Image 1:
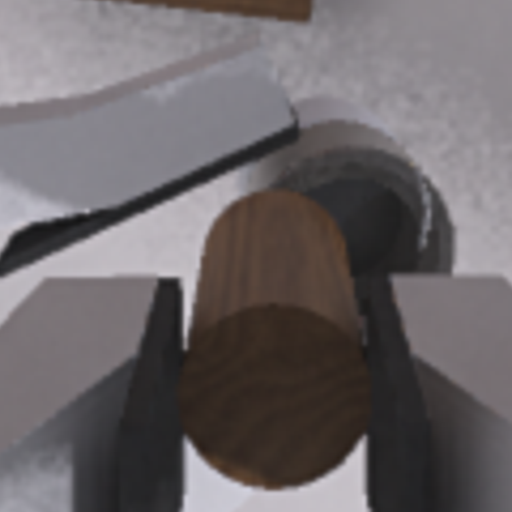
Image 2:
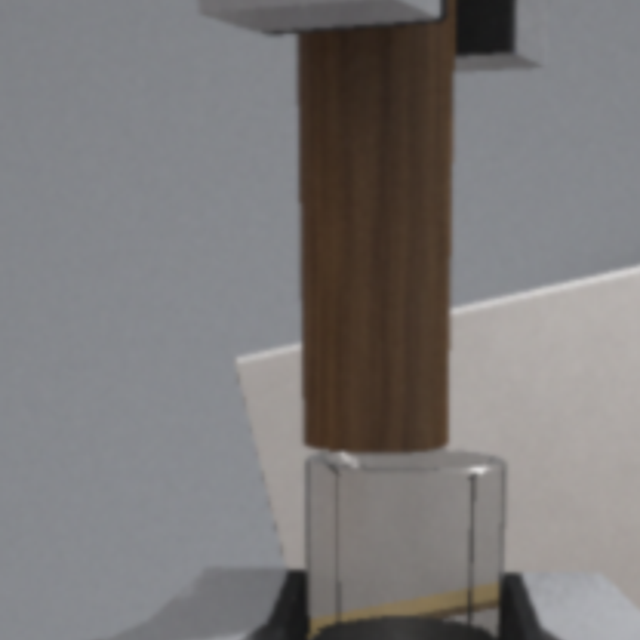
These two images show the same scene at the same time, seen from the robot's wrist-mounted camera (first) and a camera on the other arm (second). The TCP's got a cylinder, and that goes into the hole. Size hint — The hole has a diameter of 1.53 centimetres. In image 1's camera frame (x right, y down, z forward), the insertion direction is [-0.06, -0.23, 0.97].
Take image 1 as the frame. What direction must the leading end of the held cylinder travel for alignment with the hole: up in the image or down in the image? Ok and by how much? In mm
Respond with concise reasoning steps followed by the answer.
Leading end at (274, 260), hole at (351, 251)
Gap along the axis ≈ 2.4 mm
Pushed straight in, it lands at (273, 255)
Its miss has a component of 3.4 px down in the image
Scale that way ≈ 9.25 px/mm
Offset = 3.4 / 9.25 = 0.4 mm
Answer: Up, 0.4 mm
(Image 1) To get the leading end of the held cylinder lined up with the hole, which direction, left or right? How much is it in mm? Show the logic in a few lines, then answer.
Leading end at (274, 260), hole at (351, 251)
Gap along the axis ≈ 2.4 mm
Pushed straight in, it lands at (273, 255)
Its miss has a component of 78.1 px left
Scale that way ≈ 9.43 px/mm
Offset = 78.1 / 9.43 = 8.3 mm
Answer: Right, 8.3 mm
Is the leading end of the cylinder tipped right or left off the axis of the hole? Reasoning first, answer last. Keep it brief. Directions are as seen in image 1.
Leading end at (274, 260)
30 mm back along its center line: (274, 337)
If it were straight, that would be at (288, 332)
The difference has a component of 14.1 px left
At about 11.48 px/mm, that's 14.1 / 11.48 = 1.2 mm
Its rear end leans asin(1.2 / 30) = 2° that way, so its leading end points right
Answer: Right
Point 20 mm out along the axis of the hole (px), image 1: (369, 294)
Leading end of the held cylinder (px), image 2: (375, 443)
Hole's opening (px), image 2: (406, 458)
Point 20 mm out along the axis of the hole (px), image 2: (408, 270)
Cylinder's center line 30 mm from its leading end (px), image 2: (375, 134)
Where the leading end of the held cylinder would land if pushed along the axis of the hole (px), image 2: (375, 466)
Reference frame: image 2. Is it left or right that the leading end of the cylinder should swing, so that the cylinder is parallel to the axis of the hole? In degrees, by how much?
0 degrees
